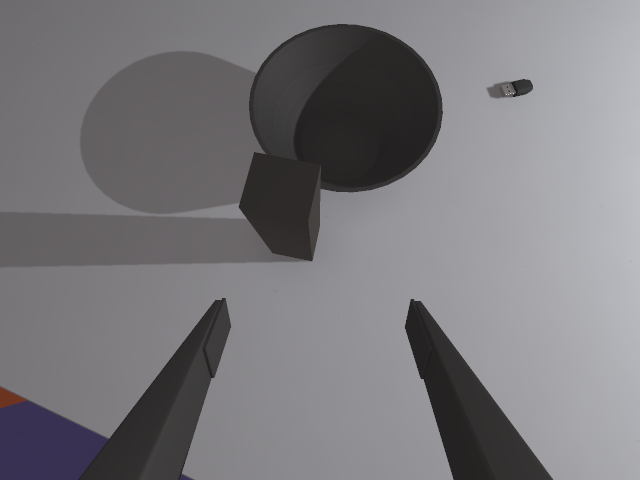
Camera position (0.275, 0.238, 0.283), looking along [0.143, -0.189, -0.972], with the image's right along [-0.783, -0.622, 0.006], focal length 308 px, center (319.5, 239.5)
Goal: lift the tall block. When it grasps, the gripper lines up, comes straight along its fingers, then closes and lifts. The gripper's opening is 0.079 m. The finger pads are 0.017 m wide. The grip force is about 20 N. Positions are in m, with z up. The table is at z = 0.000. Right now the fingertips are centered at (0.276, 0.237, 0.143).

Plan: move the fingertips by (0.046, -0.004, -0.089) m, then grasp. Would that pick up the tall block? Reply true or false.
false

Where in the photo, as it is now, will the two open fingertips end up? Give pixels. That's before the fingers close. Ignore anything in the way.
(220, 269) and (326, 270)

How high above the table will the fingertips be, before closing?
0.054 m

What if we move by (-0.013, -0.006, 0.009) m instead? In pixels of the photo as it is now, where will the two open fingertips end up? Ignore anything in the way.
(256, 319) and (447, 320)

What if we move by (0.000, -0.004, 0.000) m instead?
(234, 305) and (412, 306)

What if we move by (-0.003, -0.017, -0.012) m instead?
(263, 287) and (425, 288)

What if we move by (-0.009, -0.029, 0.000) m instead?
(286, 274) and (460, 275)
